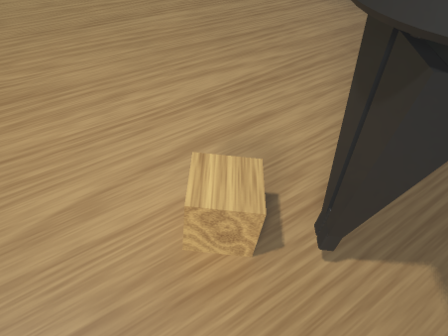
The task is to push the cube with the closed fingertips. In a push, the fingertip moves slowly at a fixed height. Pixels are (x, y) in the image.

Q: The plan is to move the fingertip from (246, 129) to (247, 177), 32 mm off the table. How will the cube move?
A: It slides, and turns clockwise by about 20° (seen from above).

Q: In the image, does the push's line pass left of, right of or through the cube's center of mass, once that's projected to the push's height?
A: Right of it
